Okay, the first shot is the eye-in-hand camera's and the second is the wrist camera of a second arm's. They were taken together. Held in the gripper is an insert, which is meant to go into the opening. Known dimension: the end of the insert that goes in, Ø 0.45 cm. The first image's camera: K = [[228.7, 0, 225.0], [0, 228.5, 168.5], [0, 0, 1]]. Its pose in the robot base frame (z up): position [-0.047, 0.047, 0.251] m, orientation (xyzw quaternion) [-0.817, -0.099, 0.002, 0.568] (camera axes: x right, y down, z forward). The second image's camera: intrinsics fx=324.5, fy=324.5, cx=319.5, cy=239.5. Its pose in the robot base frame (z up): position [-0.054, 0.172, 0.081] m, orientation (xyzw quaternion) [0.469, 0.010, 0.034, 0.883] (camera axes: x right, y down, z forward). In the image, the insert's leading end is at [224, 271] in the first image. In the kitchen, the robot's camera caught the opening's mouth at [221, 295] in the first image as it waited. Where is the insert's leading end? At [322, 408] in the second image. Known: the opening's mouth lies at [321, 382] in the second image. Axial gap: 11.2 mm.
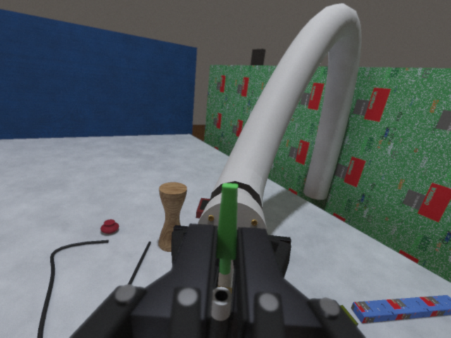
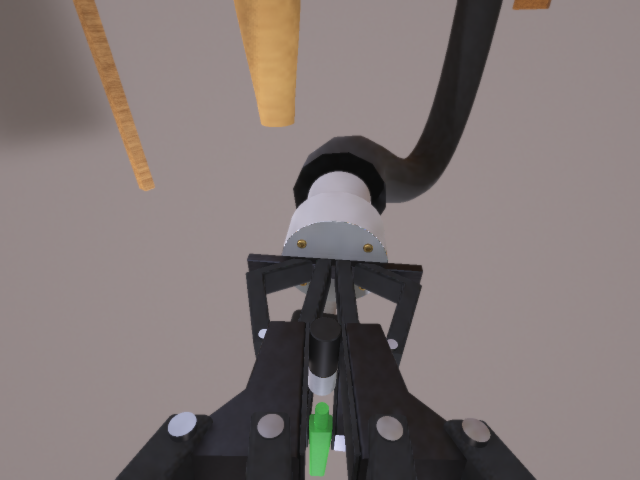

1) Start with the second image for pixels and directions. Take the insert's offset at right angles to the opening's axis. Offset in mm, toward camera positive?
1.6 mm
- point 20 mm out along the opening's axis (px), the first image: [224, 255]
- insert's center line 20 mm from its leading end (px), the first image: [227, 225]
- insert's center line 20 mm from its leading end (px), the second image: [319, 444]
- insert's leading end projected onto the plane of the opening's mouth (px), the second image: [323, 387]
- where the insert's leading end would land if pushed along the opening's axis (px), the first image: [223, 292]

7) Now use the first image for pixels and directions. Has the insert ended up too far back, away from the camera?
Yes
